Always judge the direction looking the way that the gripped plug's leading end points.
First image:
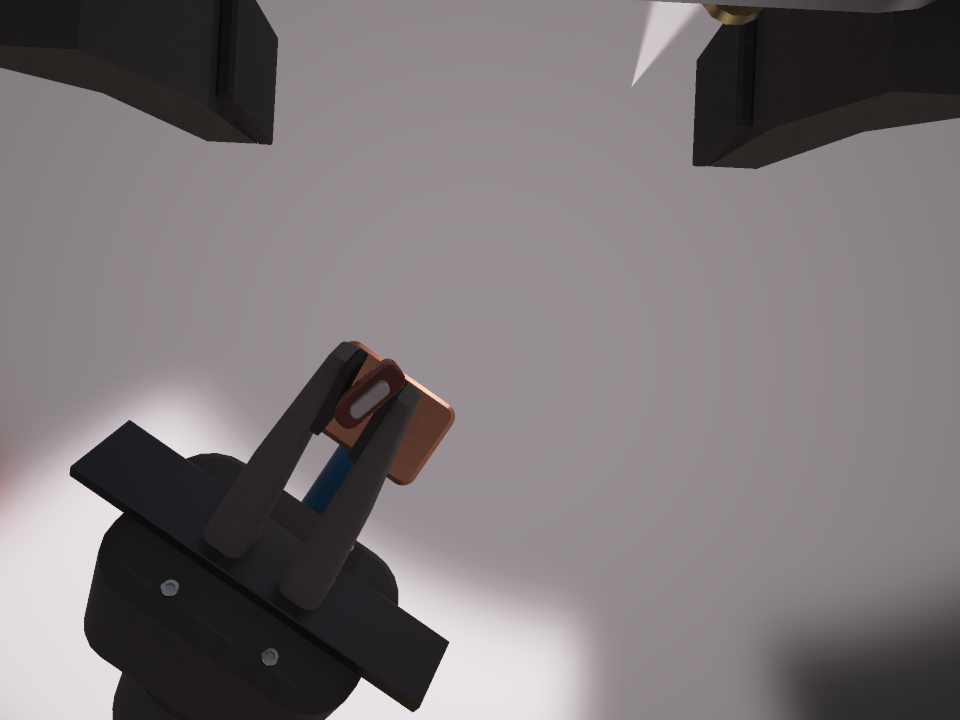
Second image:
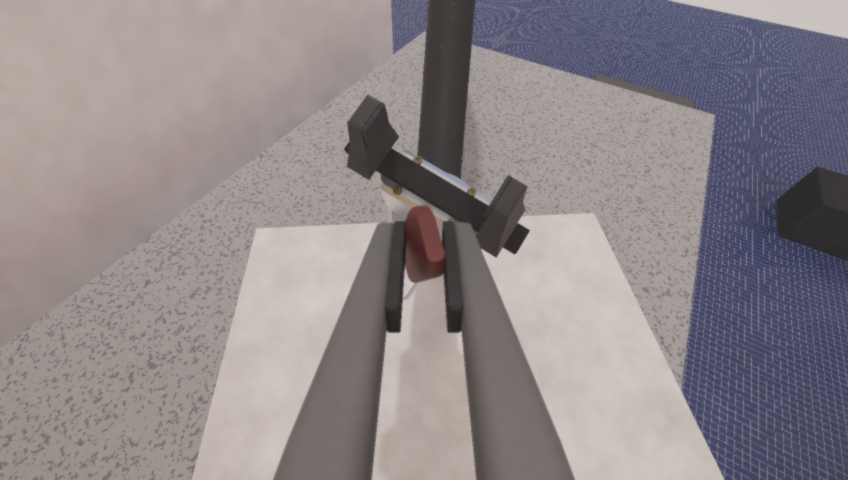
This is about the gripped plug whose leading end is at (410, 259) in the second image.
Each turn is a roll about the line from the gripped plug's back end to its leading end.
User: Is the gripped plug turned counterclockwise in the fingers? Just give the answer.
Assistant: yes

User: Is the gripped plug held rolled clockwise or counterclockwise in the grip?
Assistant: counterclockwise
